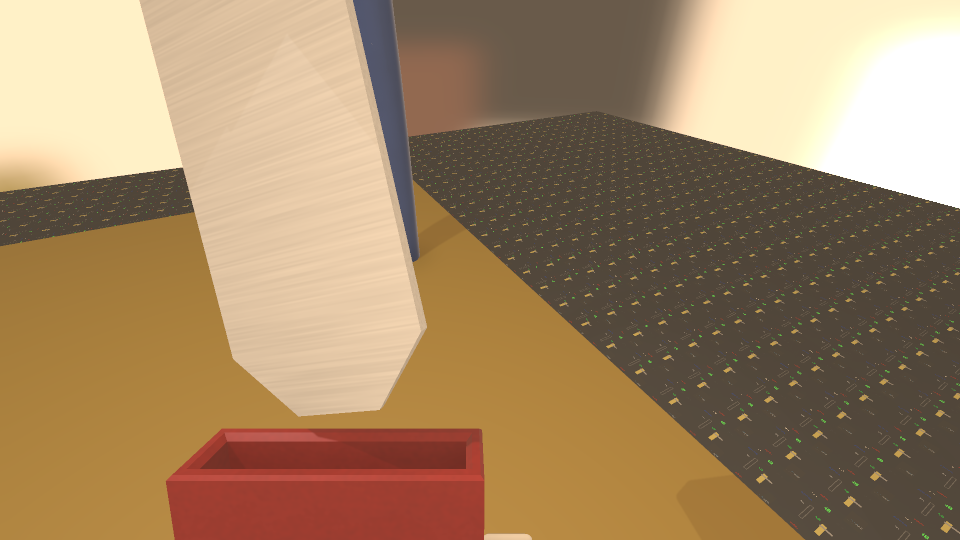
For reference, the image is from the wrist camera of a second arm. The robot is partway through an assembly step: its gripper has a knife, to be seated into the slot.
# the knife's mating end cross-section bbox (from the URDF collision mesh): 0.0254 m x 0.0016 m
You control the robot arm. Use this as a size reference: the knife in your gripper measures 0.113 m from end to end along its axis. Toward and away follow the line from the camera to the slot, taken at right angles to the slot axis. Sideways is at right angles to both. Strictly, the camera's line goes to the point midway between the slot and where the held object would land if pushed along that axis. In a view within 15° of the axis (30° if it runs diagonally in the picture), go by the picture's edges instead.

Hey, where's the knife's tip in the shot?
(339, 411)
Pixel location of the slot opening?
(339, 449)
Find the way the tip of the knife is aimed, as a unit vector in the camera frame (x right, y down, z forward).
[0.21, 0.98, 0.06]
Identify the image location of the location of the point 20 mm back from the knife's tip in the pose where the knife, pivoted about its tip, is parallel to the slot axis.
(328, 236)
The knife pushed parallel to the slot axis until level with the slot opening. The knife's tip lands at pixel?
(341, 445)
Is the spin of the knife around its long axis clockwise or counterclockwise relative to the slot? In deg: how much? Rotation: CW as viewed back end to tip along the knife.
16.4 degrees clockwise
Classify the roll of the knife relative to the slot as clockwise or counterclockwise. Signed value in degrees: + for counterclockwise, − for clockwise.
-16.4
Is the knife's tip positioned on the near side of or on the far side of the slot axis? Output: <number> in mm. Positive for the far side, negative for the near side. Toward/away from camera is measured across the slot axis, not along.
+1
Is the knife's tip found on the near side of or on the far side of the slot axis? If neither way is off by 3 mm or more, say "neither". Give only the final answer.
neither
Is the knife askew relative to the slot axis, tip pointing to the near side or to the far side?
near side
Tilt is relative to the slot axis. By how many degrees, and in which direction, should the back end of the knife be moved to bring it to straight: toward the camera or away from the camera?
10.1°, toward the camera
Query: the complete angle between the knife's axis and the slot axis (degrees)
13.7
